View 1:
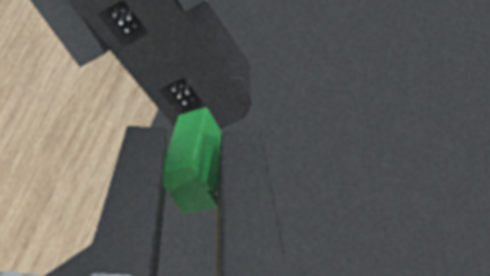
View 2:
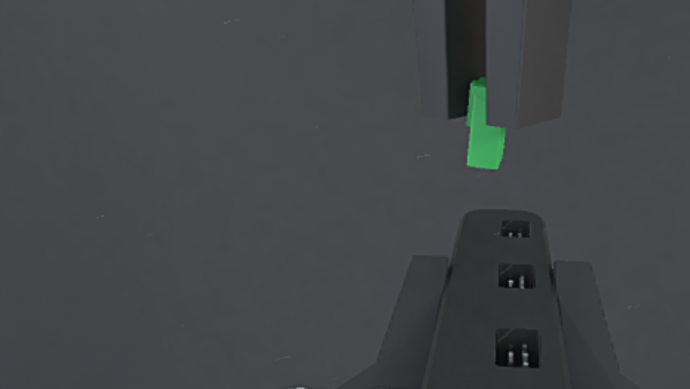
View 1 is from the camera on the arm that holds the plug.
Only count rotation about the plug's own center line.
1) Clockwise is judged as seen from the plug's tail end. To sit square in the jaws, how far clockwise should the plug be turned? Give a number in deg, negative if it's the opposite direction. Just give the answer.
29
